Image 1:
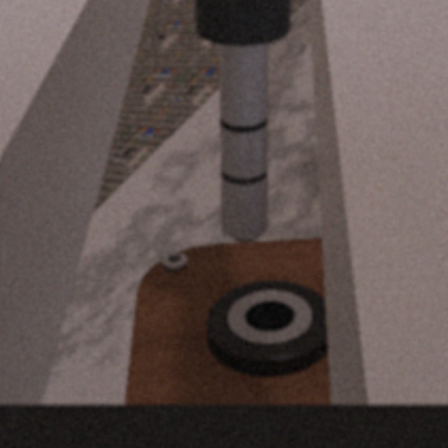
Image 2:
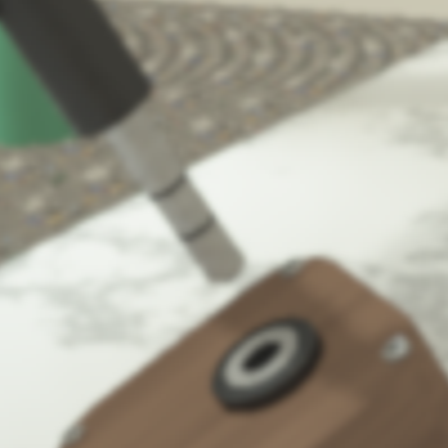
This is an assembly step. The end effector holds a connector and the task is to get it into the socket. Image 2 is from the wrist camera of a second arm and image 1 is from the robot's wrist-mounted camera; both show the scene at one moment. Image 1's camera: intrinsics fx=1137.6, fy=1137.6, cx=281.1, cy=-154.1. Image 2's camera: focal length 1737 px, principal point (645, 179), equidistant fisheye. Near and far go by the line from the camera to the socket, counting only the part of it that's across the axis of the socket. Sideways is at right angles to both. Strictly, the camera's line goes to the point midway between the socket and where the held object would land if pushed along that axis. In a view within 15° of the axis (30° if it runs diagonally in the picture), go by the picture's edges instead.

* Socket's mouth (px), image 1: (269, 316)
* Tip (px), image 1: (244, 232)
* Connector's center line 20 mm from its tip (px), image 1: (243, 97)
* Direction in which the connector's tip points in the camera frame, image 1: [0.00, 0.97, 0.22]
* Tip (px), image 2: (230, 274)
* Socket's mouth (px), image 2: (261, 357)
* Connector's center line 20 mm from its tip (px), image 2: (154, 165)
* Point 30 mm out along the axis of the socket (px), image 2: (152, 196)
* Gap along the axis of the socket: 13.3 mm
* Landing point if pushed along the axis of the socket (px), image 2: (277, 343)
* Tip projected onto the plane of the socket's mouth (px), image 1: (247, 318)
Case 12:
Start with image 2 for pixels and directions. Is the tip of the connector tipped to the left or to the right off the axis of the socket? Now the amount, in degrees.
1.5° right
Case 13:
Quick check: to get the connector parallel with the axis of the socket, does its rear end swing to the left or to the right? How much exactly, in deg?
1.5° right
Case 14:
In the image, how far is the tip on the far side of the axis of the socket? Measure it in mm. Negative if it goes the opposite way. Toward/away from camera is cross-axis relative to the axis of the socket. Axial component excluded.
+0.6
